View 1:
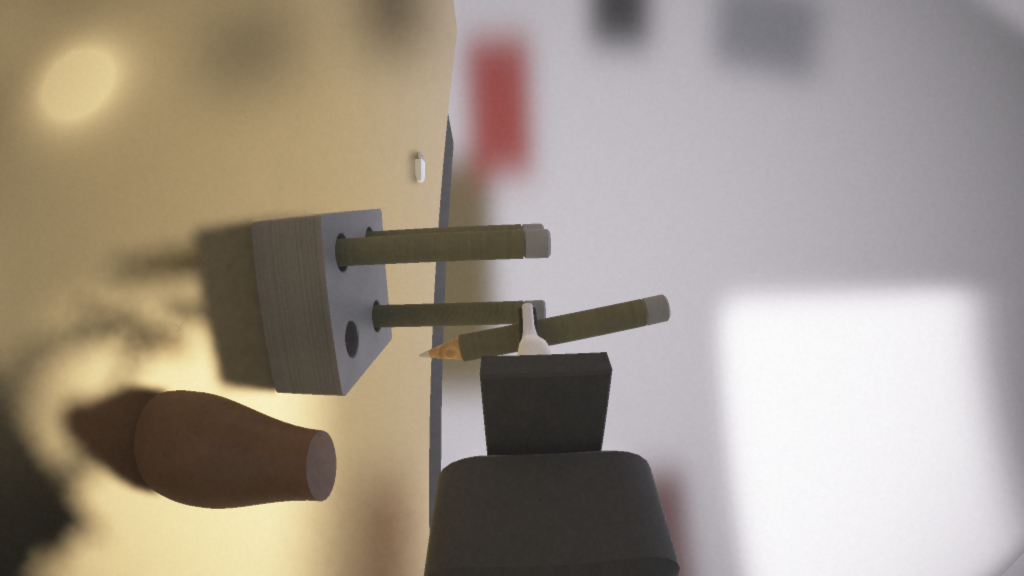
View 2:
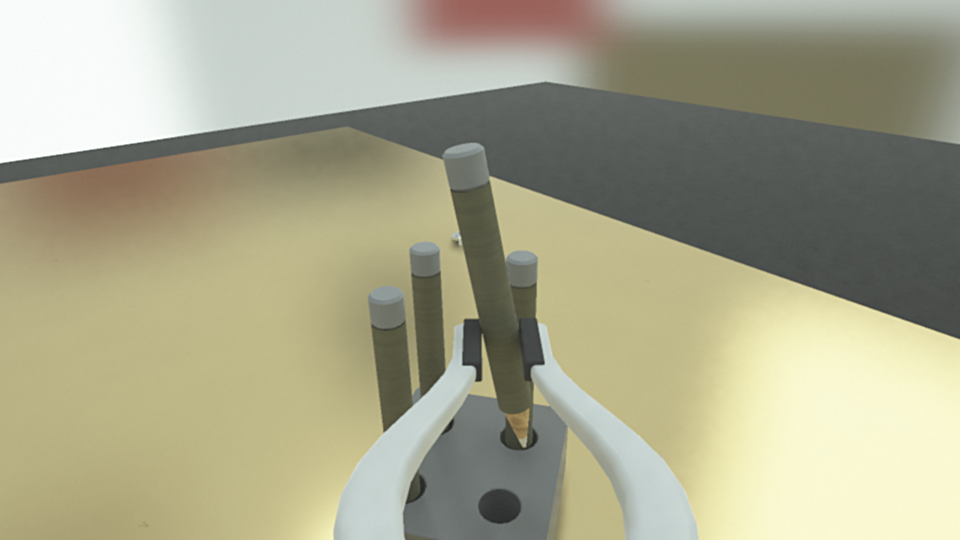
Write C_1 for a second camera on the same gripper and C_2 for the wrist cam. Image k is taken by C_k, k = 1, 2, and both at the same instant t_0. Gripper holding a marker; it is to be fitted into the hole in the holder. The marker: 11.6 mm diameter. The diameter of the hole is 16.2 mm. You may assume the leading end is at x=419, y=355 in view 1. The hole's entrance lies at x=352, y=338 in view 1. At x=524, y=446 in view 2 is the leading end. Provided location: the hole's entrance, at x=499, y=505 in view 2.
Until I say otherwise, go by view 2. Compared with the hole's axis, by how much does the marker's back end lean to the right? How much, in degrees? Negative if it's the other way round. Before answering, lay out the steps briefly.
Leading end at x=524, y=446
50 mm back along its center line: x=499, y=325
If it were straight, that would be at x=527, y=324
The difference has a component of 28.0 px to the left
At about 3.19 px/mm, that's 28.0 / 3.19 = 8.8 mm
Its back end leans asin(8.8 / 50) = 10° that way, so its leading end points to the right
=> -10
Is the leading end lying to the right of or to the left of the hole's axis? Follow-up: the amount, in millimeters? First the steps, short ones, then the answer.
Leading end at x=524, y=446, hole at x=499, y=505
Gap along the axis ≈ 29.3 mm
Pushed straight in, it lands at x=522, y=505
Its miss has a component of 23.3 px to the right
Scale that way ≈ 2.68 px/mm
Offset = 23.3 / 2.68 = 8.7 mm
=> Right, 8.7 mm
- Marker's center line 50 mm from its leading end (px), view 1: x=533, y=334
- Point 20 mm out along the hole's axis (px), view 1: x=395, y=338
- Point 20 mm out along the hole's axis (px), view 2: x=499, y=465
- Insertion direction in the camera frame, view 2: [0.02, 0.90, 0.44]
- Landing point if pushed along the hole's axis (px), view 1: x=356, y=355
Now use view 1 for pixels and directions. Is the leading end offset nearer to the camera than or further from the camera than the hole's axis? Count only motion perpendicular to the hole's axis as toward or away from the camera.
Further
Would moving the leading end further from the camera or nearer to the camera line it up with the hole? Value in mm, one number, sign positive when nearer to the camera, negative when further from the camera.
4.4
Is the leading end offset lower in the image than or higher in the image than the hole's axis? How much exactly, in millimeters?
Lower, 7.5 mm
